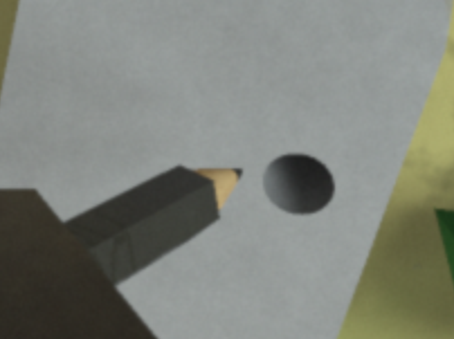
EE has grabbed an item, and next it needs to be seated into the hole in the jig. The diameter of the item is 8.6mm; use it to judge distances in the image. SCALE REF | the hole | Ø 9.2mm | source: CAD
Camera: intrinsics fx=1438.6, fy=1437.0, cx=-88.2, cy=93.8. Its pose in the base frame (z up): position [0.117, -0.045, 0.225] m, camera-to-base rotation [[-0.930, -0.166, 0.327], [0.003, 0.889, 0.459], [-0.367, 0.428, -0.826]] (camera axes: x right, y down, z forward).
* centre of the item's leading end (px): (239, 171)
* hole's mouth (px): (298, 184)
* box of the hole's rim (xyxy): [263, 153, 334, 214]
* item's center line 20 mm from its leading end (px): (179, 205)
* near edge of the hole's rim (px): (308, 155)
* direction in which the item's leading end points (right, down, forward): [0.52, -0.14, 0.84]
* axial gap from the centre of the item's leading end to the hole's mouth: 12 mm
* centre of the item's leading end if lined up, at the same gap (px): (284, 231)
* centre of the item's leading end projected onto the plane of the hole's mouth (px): (256, 126)
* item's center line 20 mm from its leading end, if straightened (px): (207, 256)
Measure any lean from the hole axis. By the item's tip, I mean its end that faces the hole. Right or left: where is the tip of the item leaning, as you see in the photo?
right
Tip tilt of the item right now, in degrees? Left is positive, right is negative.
-13°
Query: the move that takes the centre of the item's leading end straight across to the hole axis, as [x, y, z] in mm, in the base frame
[-6.2, 7.3, 0.0]
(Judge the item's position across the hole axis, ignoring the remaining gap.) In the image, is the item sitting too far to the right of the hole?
No
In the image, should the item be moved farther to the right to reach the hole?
Yes
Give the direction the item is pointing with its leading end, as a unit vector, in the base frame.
[-0.19, 0.26, -0.95]
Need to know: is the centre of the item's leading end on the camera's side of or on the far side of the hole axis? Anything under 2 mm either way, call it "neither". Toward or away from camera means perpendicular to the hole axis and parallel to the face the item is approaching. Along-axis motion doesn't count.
camera's side
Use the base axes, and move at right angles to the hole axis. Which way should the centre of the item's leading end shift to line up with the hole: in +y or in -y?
+y
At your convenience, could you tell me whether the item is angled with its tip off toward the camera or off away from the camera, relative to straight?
Away
